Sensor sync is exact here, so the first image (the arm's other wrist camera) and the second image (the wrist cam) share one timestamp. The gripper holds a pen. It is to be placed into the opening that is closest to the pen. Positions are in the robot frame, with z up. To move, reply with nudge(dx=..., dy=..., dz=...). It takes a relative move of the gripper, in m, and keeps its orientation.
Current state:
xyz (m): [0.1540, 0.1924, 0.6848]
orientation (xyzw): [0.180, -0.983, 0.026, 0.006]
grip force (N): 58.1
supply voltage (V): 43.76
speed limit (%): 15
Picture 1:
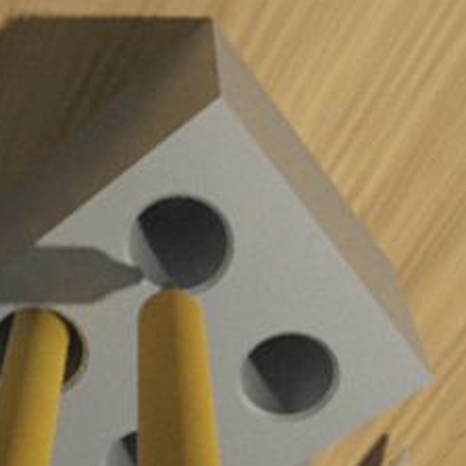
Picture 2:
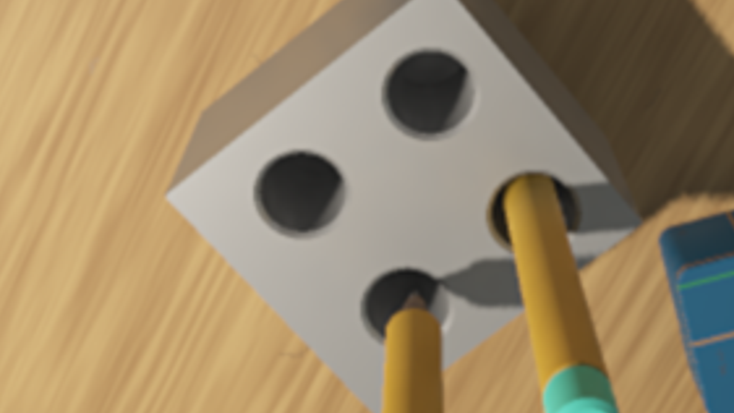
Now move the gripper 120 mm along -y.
nudge(dx=0.0000, dy=-0.1200, dz=0.0000)
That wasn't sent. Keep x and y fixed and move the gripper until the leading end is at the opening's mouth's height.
nudge(dx=0.0000, dy=0.0000, dz=-0.0033)
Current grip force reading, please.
58.1 N
